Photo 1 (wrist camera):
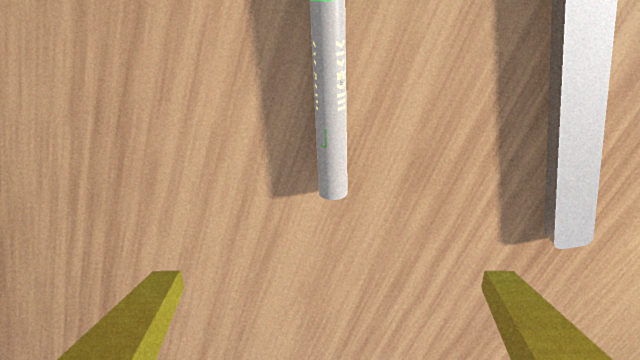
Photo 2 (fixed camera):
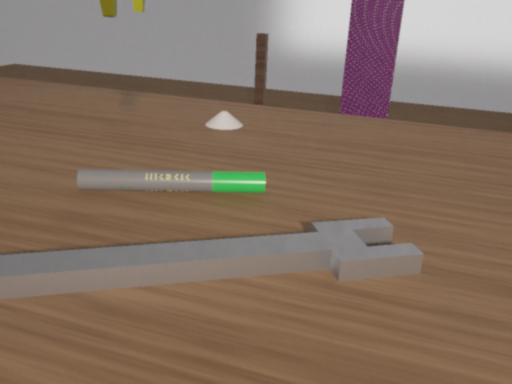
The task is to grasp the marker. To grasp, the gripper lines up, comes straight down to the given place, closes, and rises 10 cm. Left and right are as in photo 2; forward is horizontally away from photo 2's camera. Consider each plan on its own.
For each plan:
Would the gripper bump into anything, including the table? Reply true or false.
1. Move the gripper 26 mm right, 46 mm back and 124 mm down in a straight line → true
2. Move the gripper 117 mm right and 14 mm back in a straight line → false
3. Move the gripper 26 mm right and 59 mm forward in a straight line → false
